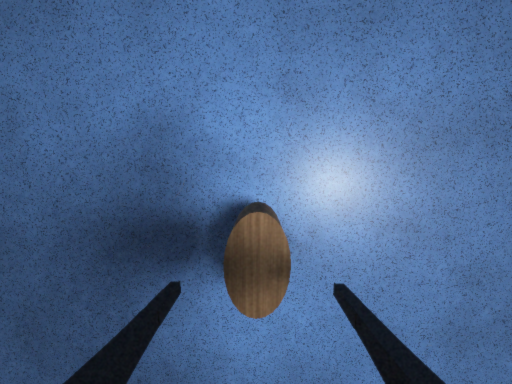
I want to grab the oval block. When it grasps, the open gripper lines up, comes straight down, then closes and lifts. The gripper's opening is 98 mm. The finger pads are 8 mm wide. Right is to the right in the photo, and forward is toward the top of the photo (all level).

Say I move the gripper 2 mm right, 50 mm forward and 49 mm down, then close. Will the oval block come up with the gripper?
No.
